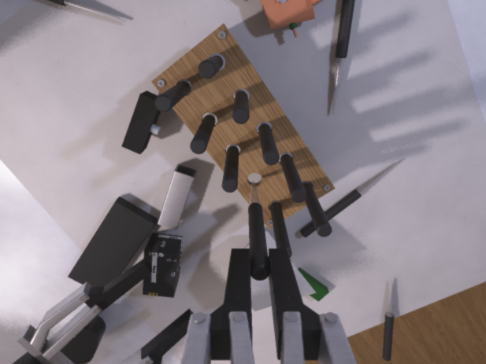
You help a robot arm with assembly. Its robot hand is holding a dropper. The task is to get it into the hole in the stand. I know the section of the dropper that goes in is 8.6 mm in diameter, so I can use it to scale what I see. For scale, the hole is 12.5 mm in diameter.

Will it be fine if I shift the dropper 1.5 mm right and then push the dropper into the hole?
Yes. It's already straight, so go ahead.
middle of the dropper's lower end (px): (253, 181)
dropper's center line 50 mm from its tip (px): (255, 209)
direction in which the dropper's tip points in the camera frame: [0.00, -0.38, 0.93]
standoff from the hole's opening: 4.8 mm
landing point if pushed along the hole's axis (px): (253, 179)
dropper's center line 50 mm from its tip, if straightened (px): (255, 209)
